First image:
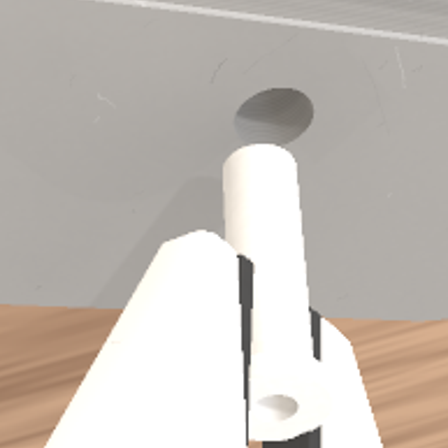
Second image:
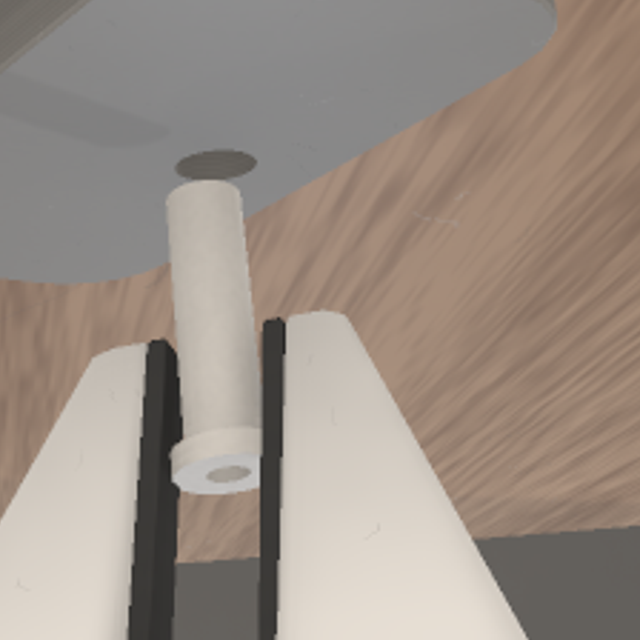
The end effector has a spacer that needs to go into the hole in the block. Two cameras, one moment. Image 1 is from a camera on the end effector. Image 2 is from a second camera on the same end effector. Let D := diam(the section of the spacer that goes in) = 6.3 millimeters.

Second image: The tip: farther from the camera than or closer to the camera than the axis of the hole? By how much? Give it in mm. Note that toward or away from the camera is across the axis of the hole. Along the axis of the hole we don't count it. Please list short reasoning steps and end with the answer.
The second image: tip at [203, 198], hole at [215, 165]
The first image: tip at [259, 169], hole at [273, 118]
Let g be the gap along the axis, d the offset away from the second image's camera, and s the offset to the right in the second image
s ≈ -1.3 mm
In the second image it looks 2.7 mm out along the axis: 0.93 g + 0.36 d = 2.7
In the first image it looks -2.5 mm across the axis (right is positive): 1.0 d - 0.07 s = -2.5
Solving: g = 3.9 mm, d = -2.6 mm
So: closer, 2.6 mm

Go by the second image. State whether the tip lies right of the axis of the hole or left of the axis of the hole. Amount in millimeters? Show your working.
Tip at [203, 198], hole at [215, 165]
Gap along the axis ≈ 3.9 mm
Pushed straight in, it lands at [200, 156]
Its miss has a component of 14.7 px left
Scale that way ≈ 11.58 px/mm
Offset = 14.7 / 11.58 = 1.3 mm
So: left, 1.3 mm

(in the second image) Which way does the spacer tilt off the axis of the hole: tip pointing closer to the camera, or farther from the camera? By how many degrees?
farther, 9 deg

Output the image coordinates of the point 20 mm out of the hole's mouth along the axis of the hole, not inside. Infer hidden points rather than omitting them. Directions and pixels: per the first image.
[327, 295]

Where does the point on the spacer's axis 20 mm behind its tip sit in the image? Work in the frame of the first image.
[272, 365]

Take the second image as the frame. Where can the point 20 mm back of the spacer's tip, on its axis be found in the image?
[224, 426]

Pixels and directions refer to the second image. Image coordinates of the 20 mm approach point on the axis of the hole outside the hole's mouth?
[232, 394]

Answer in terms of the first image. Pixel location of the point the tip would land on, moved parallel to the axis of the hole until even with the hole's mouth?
[250, 137]

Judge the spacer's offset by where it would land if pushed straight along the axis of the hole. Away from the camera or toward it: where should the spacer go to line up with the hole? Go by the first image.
Toward it

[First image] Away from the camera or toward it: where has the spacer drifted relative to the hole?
Away from it
